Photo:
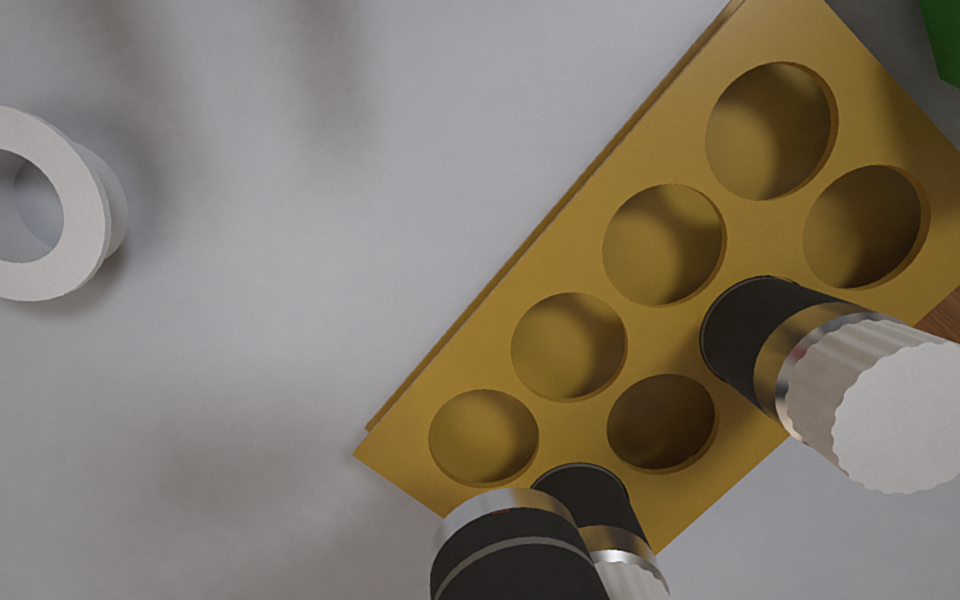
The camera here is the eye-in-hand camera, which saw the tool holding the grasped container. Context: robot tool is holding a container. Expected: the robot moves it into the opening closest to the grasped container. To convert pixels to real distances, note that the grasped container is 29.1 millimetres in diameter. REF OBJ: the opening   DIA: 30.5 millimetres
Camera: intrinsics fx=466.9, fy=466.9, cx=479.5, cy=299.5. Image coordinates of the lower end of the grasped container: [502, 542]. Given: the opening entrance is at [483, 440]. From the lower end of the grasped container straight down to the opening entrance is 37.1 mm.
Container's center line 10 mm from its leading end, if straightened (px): [505, 585]
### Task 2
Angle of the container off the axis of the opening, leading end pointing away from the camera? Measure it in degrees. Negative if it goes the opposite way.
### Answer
-4
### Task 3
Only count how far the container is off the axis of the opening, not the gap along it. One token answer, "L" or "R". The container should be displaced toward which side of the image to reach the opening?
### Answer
L
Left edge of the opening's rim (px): [428, 442]
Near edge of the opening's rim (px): [481, 389]
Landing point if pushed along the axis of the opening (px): [496, 439]
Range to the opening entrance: 13.3 cm
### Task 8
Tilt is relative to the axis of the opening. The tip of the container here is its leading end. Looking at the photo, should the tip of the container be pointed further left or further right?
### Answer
It should be pointed further right.
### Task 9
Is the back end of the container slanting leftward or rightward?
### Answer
It slants rightward.
